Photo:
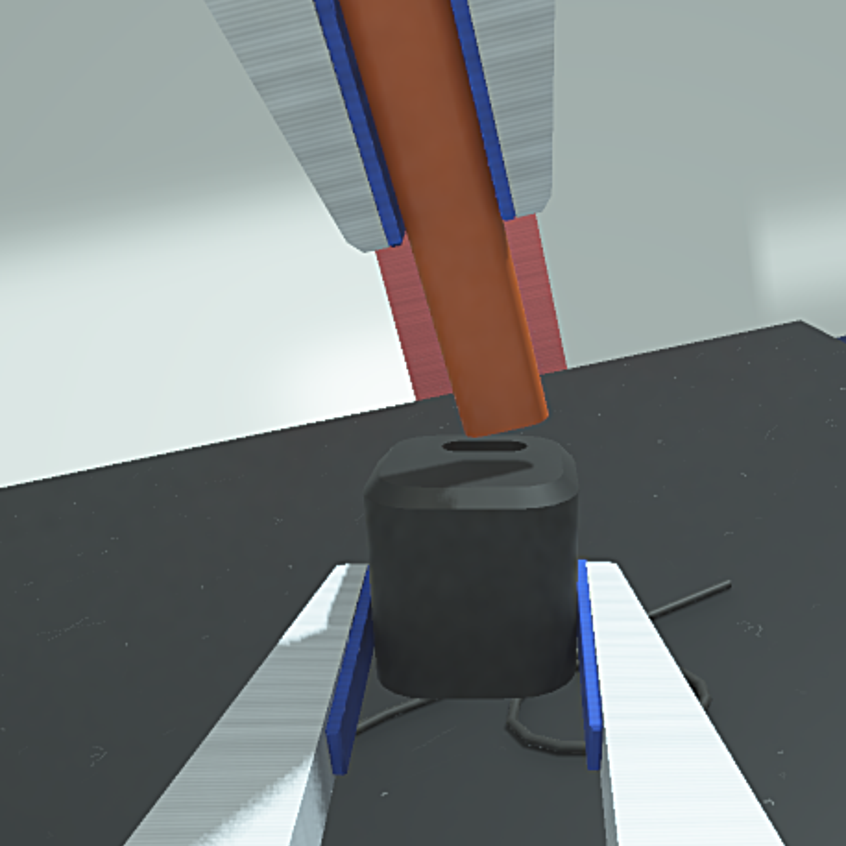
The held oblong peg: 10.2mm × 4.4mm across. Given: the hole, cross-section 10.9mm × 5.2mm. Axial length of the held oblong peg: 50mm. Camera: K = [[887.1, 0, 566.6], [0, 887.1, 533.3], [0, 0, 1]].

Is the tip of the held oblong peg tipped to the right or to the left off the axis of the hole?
right
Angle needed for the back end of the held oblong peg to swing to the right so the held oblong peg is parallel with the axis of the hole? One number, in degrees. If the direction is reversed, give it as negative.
13
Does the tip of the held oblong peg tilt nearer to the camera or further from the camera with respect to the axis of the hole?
further
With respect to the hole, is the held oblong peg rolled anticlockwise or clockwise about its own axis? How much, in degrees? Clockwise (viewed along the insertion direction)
anticlockwise, 2°
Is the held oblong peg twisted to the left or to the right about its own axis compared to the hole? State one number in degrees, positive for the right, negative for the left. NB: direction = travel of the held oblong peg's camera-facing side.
2
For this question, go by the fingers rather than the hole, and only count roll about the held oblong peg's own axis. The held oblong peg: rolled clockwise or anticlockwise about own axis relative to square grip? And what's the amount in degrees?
0°
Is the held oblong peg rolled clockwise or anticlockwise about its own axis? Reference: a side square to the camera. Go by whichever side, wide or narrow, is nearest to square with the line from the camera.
clockwise
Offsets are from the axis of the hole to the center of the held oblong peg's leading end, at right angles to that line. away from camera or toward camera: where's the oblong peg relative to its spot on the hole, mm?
toward camera, 7.3 mm
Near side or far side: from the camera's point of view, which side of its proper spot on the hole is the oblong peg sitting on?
Near side
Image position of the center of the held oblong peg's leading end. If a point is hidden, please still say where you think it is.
(506,423)
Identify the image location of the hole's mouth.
(484,446)
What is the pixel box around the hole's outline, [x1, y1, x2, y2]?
[441, 440, 526, 451]
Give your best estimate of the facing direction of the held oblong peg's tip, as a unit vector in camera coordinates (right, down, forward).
[0.20, 0.83, 0.52]
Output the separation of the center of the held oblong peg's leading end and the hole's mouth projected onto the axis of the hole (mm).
4.8 mm
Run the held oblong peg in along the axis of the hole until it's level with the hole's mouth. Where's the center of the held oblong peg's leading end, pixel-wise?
(507,462)
